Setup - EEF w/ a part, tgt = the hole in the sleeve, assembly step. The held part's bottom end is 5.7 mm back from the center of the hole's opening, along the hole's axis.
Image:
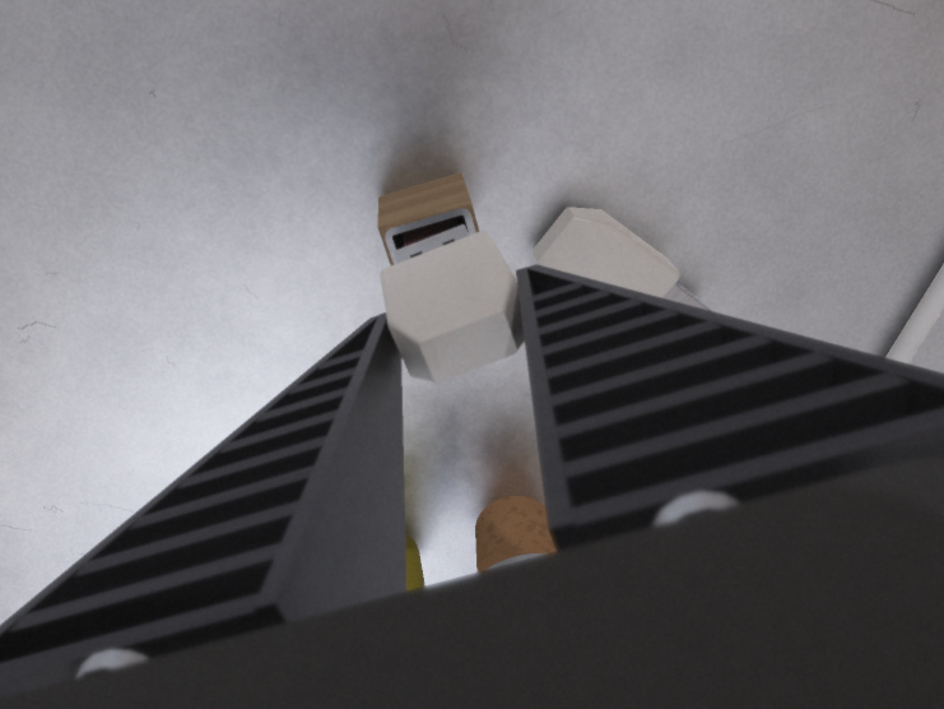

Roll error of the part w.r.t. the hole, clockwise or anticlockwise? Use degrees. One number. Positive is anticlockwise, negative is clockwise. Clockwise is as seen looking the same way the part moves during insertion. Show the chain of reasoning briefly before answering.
Across its tip, its midline runs from [398, 263] to [468, 236]
Matched to the hole, that would run from [397, 261] to [469, 238]
So it's rolled about 4° anticlockwise
So: 4
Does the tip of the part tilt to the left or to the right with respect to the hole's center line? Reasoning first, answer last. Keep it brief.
Tip at [433, 249]
30 mm back along its center line: [461, 328]
If it were straight, that would be at [446, 333]
The difference has a component of 15.7 px to the right
At about 7.97 px/mm, that's 15.7 / 7.97 = 2.0 mm
Its rear end leans asin(2.0 / 30) = 4° that way, so its tip points to the left
So: left
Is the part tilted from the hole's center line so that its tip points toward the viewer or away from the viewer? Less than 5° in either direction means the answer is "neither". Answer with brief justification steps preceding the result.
If it were straight, the part would be seen about 21° from end-on
It's seen about 20° from end-on
Its rear end leans 21 - 20 = 1° toward the viewer, so its tip points away from the viewer
So: neither
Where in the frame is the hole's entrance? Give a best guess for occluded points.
[431, 238]
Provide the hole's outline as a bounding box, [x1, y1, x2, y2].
[391, 214, 471, 261]
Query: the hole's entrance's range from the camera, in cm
13.4 cm
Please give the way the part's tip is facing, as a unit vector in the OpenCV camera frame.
[-0.13, -0.43, 0.90]
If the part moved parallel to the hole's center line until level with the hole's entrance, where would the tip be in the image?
[431, 237]
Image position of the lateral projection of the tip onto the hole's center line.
[433, 250]
